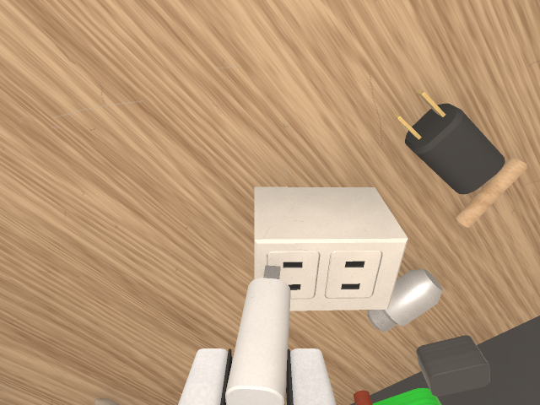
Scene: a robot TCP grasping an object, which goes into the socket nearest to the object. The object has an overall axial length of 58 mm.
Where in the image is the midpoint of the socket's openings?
x=292, y=276

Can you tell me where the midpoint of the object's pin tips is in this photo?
x=272, y=278

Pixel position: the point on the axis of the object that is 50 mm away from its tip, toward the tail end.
x=258, y=393

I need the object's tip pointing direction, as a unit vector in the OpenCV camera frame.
[0.09, -0.49, 0.87]

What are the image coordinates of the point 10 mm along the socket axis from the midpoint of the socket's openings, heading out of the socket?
x=294, y=293

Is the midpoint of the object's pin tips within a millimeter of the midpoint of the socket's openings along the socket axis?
Yes

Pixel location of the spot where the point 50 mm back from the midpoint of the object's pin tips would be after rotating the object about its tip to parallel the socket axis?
x=280, y=395

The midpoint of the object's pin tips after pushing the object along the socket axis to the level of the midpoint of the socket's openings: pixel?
x=272, y=277

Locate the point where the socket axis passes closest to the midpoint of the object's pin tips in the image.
x=292, y=277

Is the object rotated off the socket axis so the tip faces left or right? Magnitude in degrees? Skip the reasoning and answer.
Right, 7°

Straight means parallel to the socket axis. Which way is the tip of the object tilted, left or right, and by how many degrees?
Right, 7 degrees

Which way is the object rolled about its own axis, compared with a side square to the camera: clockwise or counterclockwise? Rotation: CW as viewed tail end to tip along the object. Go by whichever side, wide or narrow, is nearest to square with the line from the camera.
Counterclockwise

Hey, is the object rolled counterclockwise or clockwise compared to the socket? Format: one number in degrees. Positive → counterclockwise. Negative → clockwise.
1

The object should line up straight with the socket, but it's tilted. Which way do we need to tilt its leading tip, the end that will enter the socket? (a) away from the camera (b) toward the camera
b

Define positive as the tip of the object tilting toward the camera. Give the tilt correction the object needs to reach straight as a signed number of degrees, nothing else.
2
